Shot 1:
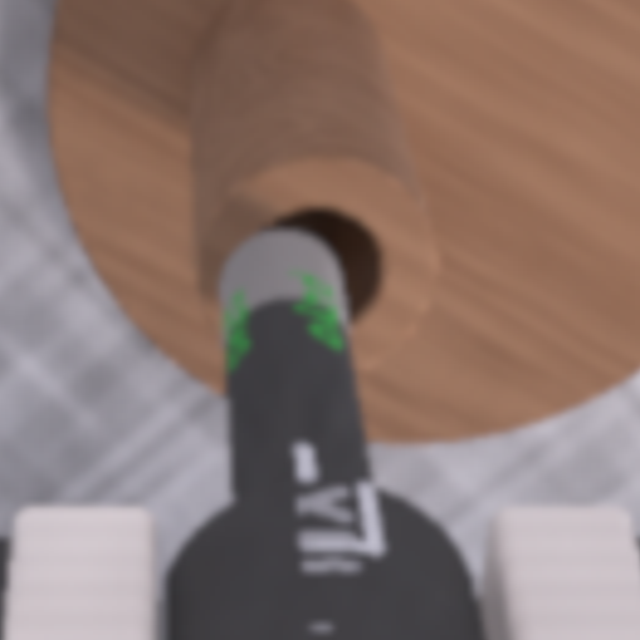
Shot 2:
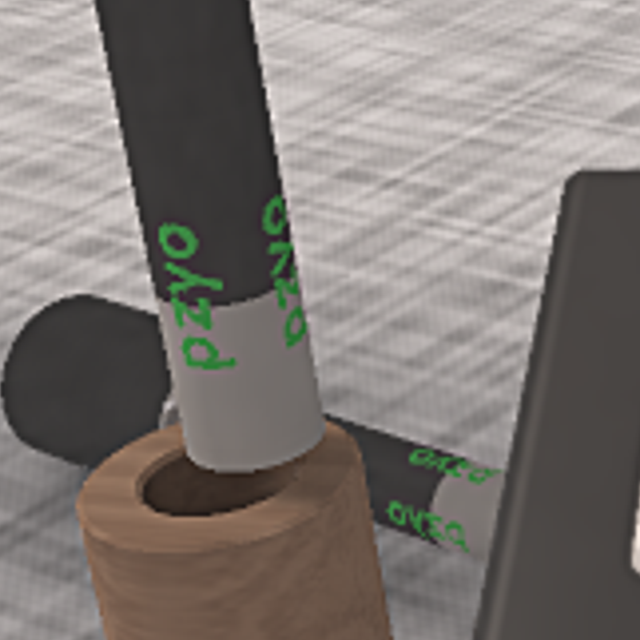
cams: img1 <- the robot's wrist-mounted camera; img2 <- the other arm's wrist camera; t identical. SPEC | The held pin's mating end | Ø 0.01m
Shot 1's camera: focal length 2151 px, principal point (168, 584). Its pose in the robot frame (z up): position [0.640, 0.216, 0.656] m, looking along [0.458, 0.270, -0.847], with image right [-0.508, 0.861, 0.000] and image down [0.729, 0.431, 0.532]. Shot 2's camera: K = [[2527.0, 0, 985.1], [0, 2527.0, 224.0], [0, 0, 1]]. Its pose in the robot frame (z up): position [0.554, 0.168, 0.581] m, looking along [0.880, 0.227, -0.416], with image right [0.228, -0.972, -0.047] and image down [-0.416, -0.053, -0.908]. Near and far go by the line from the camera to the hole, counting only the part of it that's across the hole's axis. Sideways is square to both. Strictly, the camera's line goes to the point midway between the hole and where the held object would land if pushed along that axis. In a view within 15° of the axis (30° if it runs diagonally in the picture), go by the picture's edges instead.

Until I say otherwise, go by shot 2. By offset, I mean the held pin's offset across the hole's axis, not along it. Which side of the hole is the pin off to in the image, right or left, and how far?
Right, 3.1 mm
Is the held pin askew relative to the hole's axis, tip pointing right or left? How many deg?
0.0 deg
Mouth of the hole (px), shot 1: (315, 272)
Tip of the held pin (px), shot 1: (280, 286)
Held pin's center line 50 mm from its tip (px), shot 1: (315, 609)
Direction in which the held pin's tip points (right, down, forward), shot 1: [0.00, -0.52, 0.85]
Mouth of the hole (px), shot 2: (219, 474)
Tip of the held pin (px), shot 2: (256, 436)
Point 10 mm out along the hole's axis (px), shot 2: (195, 354)
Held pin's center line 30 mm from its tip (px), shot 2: (183, 57)
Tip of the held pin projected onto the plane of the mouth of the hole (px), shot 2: (261, 464)
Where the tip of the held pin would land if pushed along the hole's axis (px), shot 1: (279, 274)
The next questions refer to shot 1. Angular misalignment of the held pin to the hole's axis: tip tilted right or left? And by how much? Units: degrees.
Left, 0.1 deg
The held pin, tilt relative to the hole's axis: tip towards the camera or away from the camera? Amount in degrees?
Away, 0.6 deg
